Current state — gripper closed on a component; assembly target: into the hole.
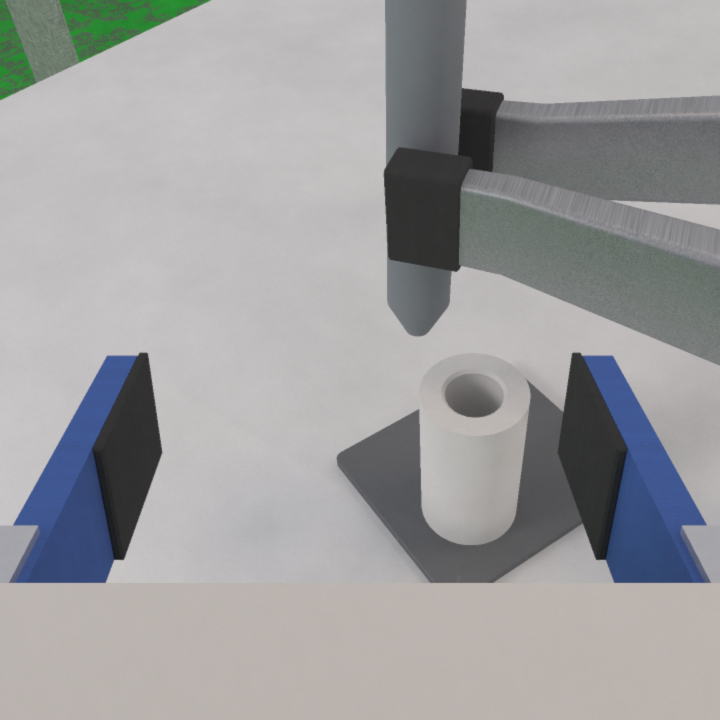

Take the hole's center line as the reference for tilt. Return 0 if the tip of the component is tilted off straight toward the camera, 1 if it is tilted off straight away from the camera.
0
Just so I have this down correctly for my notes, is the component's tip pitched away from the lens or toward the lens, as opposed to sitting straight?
Toward
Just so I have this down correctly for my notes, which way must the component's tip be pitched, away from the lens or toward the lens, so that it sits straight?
Away
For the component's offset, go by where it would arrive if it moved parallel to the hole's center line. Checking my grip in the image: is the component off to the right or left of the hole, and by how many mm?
Left, 16 mm
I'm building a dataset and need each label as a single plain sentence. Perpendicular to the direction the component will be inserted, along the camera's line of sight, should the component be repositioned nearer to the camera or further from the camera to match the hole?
It should be repositioned nearer to the camera.
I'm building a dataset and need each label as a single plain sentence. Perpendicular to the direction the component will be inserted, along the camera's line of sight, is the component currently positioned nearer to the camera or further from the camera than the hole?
It is positioned further from the camera.
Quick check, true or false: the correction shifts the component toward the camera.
True
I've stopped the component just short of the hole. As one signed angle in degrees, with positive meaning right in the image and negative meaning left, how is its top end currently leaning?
2°
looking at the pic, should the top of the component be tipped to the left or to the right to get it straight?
left
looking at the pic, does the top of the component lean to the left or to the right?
right
